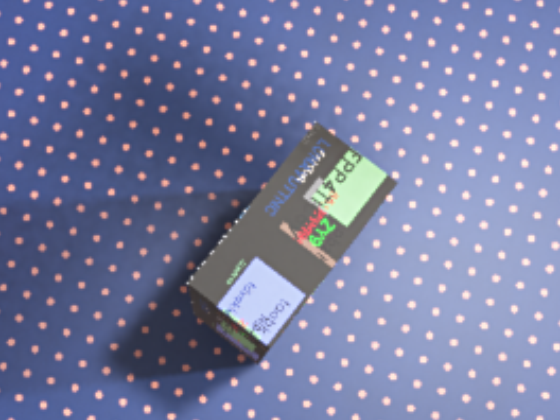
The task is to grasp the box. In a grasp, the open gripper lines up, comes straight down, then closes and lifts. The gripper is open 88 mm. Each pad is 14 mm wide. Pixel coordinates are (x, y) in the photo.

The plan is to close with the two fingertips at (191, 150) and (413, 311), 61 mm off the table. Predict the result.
It's held firmly, and lifts cleanly.
